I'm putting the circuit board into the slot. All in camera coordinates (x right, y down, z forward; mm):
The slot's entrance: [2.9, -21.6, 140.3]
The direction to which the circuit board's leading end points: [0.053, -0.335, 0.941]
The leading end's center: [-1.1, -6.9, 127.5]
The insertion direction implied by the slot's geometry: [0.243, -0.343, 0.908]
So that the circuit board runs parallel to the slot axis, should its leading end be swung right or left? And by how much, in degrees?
right, 11°
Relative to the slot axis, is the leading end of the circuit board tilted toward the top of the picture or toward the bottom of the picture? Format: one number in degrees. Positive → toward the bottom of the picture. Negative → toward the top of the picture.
1
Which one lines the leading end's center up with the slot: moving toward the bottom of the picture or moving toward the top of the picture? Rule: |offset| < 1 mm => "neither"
up
